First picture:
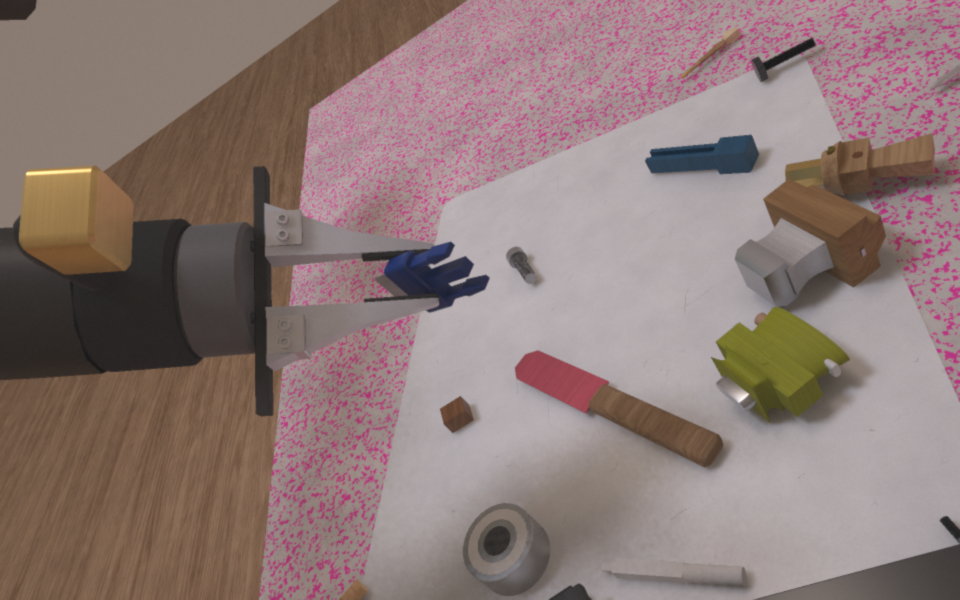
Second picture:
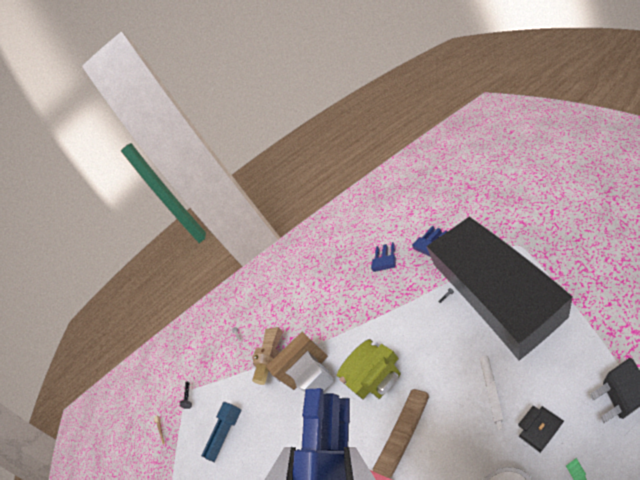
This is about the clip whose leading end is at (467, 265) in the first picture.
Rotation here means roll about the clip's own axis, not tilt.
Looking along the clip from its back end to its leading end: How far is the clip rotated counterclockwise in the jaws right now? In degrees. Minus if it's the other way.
31

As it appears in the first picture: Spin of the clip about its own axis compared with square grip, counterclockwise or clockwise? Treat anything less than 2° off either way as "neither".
clockwise

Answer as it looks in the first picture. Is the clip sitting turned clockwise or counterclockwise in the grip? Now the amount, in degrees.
clockwise, 31°
